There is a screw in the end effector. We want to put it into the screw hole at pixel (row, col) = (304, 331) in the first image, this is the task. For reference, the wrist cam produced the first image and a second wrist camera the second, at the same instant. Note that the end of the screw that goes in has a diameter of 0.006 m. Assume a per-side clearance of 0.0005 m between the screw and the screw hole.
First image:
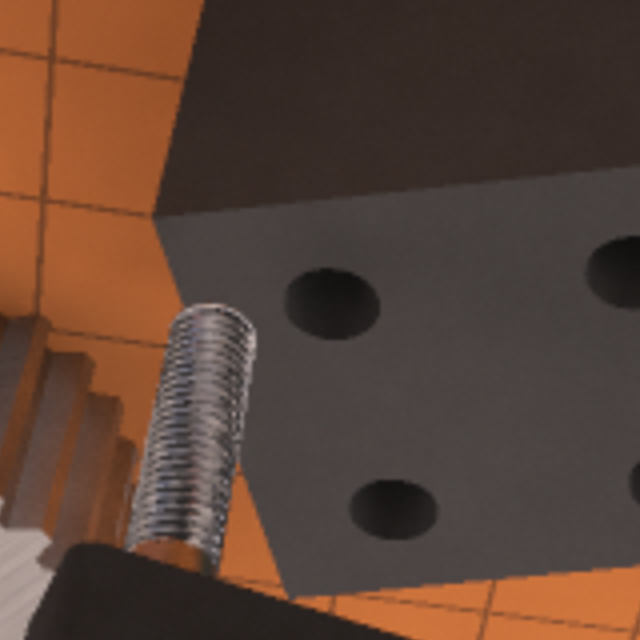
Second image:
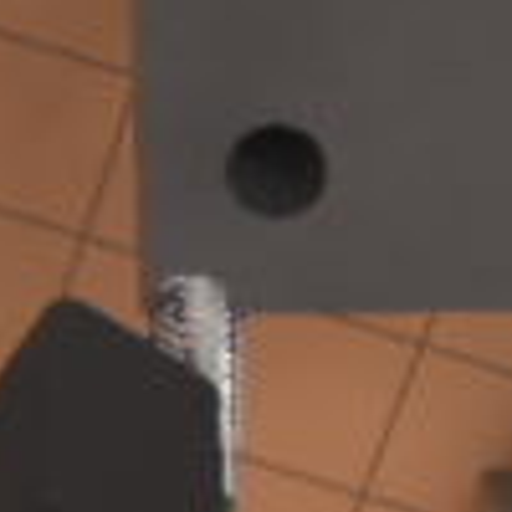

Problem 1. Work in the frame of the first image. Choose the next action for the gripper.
Tilt the screw's rear end 2° farther from the camera, pivoting on its tip. Move the screw 7.7 mm right and 3.5 mm farther from the camera. Then slide it straight in.
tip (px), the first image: [213, 333]
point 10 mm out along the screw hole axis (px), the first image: [317, 403]
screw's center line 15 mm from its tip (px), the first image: [184, 491]
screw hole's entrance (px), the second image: [276, 171]
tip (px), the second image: [191, 315]
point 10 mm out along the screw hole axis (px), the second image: [284, 240]
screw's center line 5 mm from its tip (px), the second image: [189, 354]
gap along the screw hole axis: 8.4 mm
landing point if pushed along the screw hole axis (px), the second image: [191, 253]
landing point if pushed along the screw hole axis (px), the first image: [229, 252]
